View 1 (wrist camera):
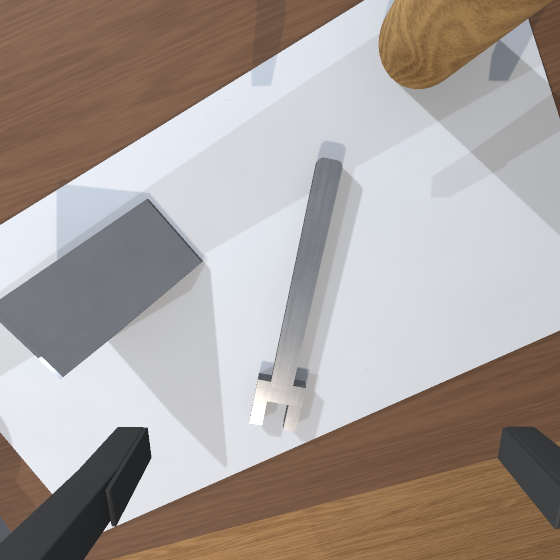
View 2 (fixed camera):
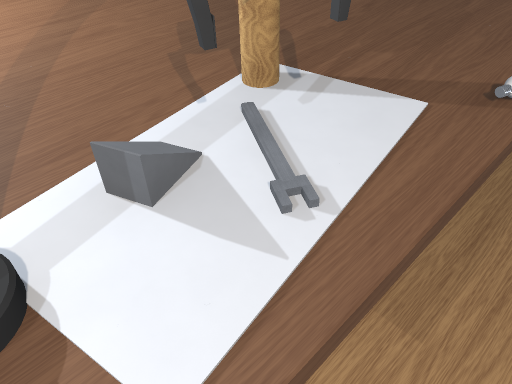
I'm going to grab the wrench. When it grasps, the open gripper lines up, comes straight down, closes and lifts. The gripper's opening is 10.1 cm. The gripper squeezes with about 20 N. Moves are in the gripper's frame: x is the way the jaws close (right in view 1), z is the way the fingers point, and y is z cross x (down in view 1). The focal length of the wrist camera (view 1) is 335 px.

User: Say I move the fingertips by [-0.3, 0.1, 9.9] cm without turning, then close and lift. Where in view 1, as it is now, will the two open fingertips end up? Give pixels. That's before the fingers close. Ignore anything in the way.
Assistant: [212, 322] and [387, 321]

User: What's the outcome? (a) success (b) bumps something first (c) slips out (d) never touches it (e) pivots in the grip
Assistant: d

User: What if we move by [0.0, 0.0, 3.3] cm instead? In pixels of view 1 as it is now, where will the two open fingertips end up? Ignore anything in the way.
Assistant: [183, 381] and [445, 380]

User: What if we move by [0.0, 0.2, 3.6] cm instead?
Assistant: [185, 382] and [442, 381]

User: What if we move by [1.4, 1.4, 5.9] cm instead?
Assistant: [232, 379] and [447, 378]

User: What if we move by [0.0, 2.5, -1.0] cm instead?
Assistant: [145, 543] and [508, 545]

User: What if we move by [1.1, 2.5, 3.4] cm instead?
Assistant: [216, 435] and [466, 435]
